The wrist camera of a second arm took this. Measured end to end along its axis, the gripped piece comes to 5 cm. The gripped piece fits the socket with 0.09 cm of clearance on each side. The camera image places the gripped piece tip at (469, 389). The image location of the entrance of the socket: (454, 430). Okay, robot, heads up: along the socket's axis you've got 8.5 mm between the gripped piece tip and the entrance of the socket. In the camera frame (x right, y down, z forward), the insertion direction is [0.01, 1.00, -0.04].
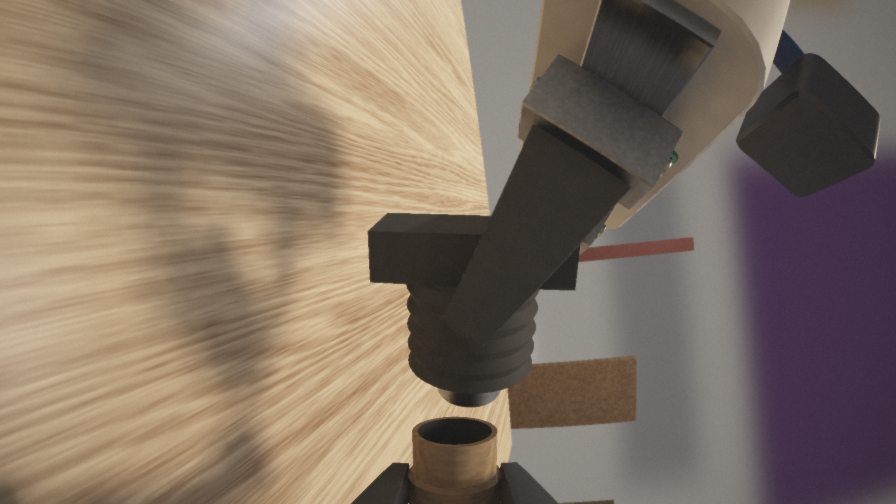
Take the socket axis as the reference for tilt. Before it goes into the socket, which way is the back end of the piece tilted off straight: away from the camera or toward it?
The back end is tilted 19° toward the camera.

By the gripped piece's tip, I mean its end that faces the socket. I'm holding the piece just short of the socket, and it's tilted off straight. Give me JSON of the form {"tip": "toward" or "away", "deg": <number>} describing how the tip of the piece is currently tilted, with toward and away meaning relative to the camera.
{"tip": "away", "deg": 19}

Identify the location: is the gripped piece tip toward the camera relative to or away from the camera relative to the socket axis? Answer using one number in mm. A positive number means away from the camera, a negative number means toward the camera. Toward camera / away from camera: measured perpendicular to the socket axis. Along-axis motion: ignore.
12.0

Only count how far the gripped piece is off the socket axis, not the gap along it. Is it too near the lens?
No

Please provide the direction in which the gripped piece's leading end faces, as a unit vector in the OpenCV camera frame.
[-0.01, 0.96, 0.29]

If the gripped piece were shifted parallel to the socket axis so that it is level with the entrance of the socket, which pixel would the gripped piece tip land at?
(468, 416)

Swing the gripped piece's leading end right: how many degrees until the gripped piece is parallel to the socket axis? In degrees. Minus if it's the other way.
2

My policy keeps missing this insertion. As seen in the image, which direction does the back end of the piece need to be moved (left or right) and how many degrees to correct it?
Left, 2 degrees

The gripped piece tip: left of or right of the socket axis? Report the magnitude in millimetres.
4.0 mm right
